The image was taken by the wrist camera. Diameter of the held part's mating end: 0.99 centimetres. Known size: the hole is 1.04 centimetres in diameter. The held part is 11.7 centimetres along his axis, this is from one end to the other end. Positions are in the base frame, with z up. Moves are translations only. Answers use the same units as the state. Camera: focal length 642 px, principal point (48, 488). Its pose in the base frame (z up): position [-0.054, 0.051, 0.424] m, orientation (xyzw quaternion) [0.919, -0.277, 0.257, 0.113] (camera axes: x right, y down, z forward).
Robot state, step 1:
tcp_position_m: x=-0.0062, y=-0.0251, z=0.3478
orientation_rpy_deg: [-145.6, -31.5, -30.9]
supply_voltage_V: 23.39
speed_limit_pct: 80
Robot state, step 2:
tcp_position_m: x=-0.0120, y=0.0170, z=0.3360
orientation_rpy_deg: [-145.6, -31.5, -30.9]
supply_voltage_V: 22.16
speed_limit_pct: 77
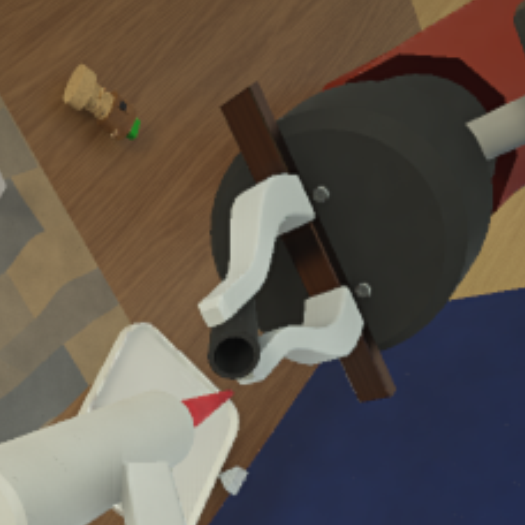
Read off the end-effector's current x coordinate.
-0.0120 m
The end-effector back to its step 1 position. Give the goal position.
x=-0.0062, y=-0.0251, z=0.3478
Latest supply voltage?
22.16 V
